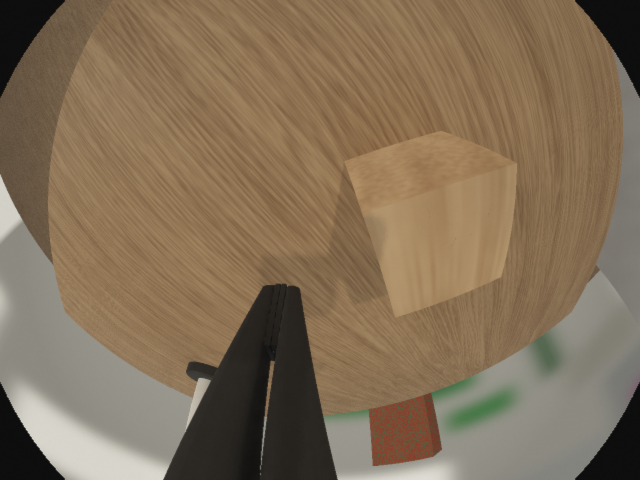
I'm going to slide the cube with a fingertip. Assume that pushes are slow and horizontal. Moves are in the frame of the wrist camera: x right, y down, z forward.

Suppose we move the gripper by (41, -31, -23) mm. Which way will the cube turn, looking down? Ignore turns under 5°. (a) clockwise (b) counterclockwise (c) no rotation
a

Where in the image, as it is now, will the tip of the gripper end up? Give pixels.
(386, 222)

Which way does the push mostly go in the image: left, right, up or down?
right

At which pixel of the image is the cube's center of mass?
(426, 215)

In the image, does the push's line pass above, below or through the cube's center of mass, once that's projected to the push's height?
Above it
